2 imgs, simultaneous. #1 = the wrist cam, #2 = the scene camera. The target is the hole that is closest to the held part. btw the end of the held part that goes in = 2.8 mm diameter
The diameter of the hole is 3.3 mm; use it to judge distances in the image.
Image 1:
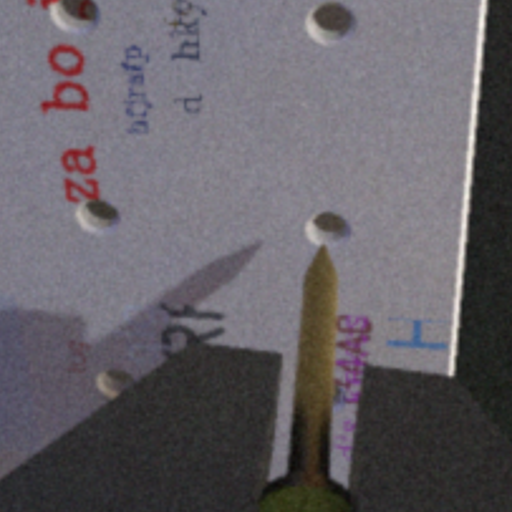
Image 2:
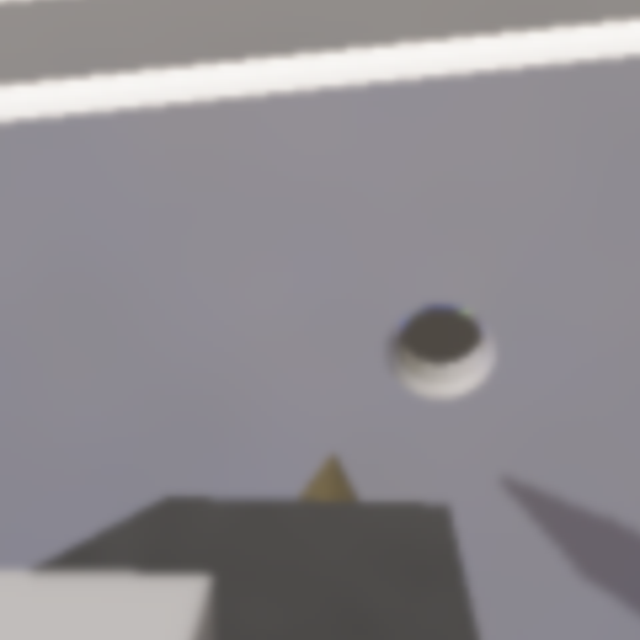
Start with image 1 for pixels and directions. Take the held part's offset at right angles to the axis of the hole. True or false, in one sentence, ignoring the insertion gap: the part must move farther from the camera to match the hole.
True, it must move farther from the camera.
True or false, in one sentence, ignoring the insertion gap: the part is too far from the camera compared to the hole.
False, it is not too far from the camera.
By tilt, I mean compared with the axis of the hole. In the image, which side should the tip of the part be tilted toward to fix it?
Right
